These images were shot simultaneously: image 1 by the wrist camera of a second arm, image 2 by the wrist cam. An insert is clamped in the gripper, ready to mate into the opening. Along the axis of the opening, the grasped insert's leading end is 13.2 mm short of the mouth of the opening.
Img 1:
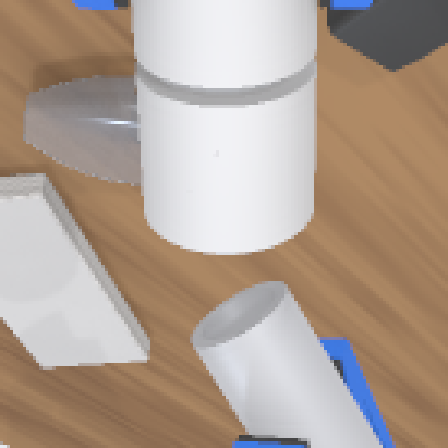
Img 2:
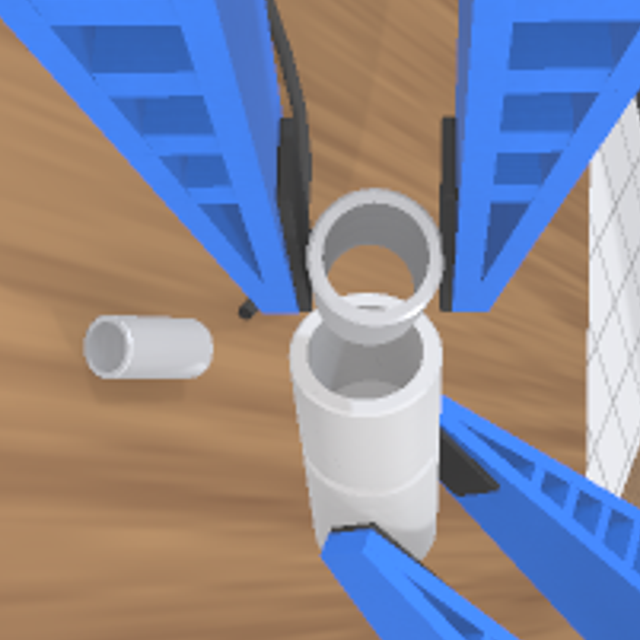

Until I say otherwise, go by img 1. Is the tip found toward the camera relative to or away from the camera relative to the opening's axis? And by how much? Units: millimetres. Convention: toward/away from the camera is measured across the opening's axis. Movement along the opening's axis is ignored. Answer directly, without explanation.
1.3 mm toward
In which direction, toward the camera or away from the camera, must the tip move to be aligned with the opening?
away
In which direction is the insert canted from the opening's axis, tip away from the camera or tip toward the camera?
away
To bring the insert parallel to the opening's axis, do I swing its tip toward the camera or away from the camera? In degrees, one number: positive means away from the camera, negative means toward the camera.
-15
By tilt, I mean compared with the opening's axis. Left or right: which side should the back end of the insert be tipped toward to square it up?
Left
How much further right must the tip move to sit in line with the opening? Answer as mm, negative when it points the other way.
-0.8
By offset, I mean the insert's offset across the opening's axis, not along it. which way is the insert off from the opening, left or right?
right
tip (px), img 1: [238, 313]
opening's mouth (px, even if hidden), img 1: [229, 207]
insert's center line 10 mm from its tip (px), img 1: [282, 385]
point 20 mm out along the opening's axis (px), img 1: [232, 353]
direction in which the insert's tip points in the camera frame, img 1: [-0.49, -0.85, -0.21]
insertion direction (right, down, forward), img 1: [0.00, -0.88, -0.48]
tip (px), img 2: [369, 288]
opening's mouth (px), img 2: [365, 351]
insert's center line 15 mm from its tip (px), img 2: [373, 270]
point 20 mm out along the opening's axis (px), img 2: [358, 238]
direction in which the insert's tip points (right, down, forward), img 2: [-0.06, -0.01, 1.00]
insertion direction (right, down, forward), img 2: [0.00, 0.52, 0.85]
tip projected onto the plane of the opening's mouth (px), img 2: [373, 359]
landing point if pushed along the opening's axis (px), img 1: [237, 214]
